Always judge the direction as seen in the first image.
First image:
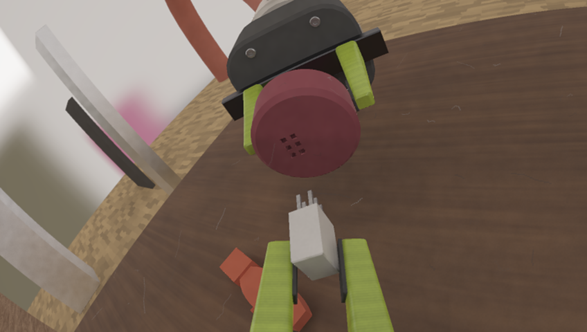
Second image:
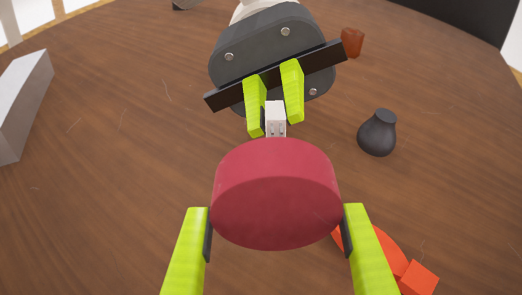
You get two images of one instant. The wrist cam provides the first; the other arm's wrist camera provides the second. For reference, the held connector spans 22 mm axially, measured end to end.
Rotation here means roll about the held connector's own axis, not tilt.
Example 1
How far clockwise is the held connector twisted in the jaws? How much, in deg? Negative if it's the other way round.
-25
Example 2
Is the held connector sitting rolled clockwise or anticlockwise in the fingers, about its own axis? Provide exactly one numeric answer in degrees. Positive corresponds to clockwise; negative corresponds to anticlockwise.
-25
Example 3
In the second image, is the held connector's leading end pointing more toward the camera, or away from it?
Toward
